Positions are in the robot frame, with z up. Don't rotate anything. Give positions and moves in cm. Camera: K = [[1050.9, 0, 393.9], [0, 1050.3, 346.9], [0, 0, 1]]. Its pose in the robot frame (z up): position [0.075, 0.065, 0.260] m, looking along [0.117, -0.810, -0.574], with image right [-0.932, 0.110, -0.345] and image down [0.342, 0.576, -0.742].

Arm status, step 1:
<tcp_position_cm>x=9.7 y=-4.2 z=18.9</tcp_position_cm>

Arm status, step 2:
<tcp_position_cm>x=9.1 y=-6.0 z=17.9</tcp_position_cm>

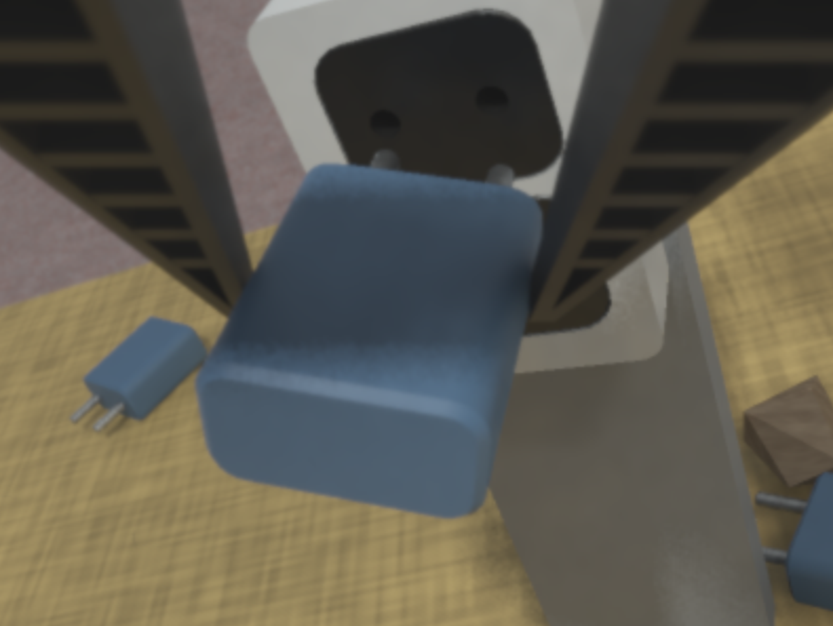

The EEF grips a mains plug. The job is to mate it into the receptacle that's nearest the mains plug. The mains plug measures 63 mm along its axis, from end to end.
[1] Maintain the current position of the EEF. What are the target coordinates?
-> x=9.1 y=-6.0 z=17.9
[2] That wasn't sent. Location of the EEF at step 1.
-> x=9.7 y=-4.2 z=18.9
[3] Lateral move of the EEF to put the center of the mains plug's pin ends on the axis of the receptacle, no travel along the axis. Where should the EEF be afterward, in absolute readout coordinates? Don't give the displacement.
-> x=9.1 y=-6.0 z=18.5
